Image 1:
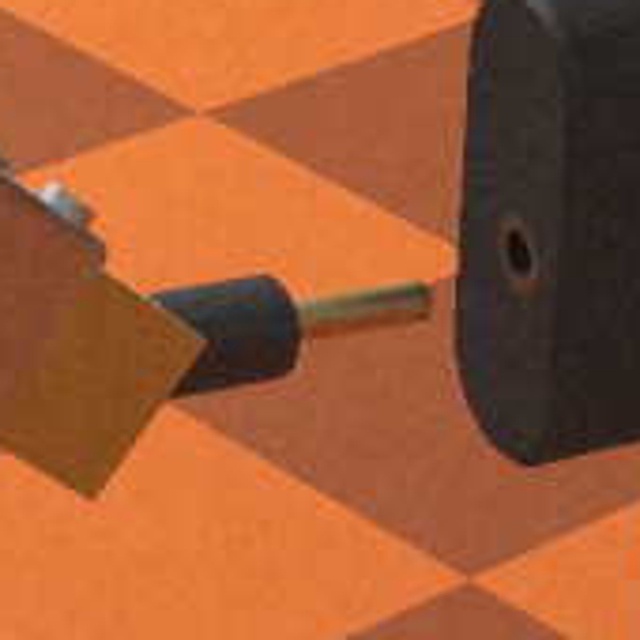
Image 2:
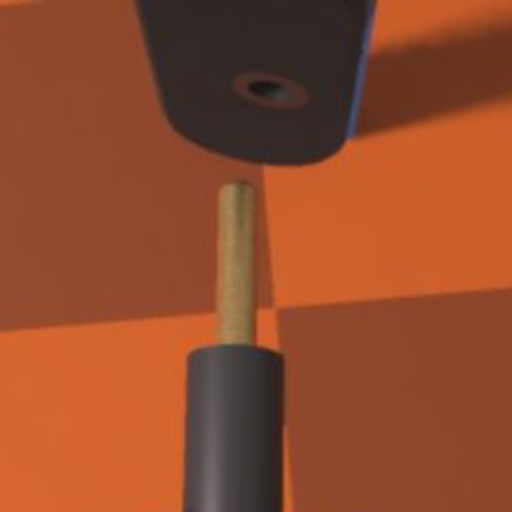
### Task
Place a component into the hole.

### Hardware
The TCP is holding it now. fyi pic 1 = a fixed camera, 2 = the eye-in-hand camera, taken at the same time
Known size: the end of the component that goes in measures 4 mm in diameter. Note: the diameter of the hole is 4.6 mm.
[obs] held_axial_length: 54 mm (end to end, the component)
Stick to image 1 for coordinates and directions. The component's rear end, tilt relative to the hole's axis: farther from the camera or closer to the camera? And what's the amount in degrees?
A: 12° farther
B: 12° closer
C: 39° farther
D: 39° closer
B
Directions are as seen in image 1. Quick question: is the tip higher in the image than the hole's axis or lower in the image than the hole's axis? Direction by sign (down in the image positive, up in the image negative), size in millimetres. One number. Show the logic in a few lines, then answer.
Tip at (424, 299), hole at (518, 254)
Gap along the axis ≈ 8.8 mm
Pushed straight in, it lands at (507, 281)
Its miss has a component of 24.7 px down in the image
Scale that way ≈ 10.73 px/mm
Offset = 24.7 / 10.73 = 2.3 mm
Answer: 2.3
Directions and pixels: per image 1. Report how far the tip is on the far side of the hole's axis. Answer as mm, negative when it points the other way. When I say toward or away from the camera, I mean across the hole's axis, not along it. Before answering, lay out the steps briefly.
Image 1: tip at (424, 299), hole at (518, 254)
Image 2: tip at (239, 187), hole at (271, 90)
Let g be the gap along the axis, d the offset away from image 1's camera, and s the offset downward in image 1
s ≈ 2.3 mm
In image 1 it looks 9.3 mm out along the axis: 0.89 g + 0.45 d = 9.3
In image 2 it looks -1.3 mm across the axis (right is positive): -0.81 d + 0.58 s = -1.3
Solving: g = 8.8 mm, d = 3.3 mm
Answer: 3.3
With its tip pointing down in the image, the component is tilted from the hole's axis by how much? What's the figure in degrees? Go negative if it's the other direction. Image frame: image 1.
1
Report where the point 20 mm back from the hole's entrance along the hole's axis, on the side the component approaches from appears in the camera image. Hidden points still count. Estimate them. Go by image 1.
(324, 294)
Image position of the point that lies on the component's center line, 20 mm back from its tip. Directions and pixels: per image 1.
(250, 330)
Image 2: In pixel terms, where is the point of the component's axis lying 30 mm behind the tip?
(233, 480)
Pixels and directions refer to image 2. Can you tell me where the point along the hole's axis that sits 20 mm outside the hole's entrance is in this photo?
(233, 290)
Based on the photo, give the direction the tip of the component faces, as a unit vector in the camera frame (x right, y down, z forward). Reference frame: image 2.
[0.02, -0.98, 0.19]
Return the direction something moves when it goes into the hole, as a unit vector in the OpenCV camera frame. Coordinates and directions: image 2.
[0.18, -0.98, 0.05]
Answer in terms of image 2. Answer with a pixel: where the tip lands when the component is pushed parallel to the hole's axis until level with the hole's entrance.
(255, 102)
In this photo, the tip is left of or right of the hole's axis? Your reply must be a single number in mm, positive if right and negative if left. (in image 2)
-1.3
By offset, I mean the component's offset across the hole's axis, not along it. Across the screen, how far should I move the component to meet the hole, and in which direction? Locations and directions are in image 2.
1.3 mm to the right
